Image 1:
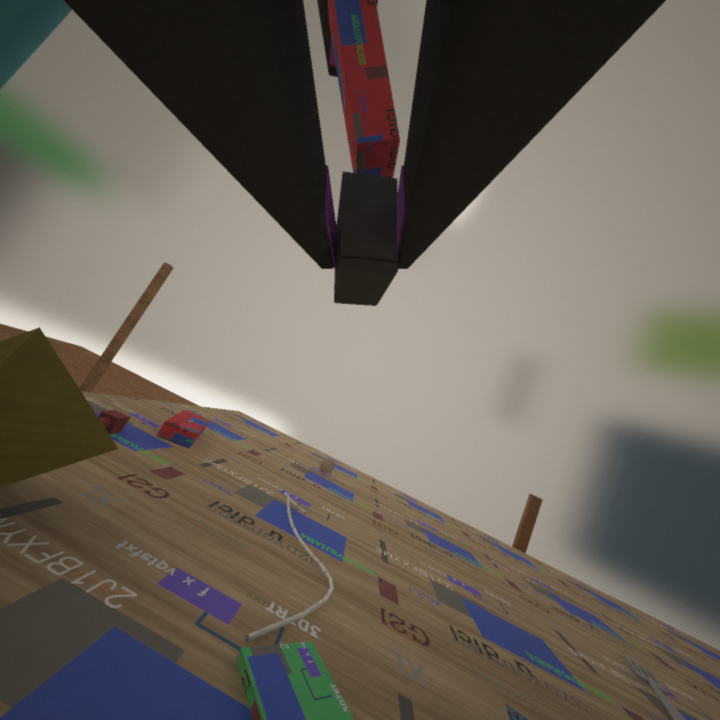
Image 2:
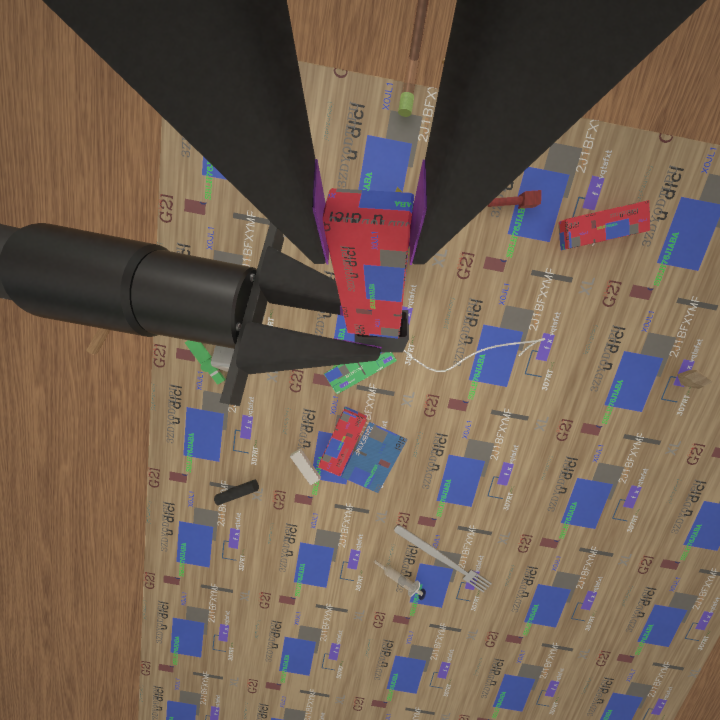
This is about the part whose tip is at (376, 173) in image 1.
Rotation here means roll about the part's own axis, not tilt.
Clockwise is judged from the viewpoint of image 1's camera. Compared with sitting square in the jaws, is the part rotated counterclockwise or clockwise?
Counterclockwise
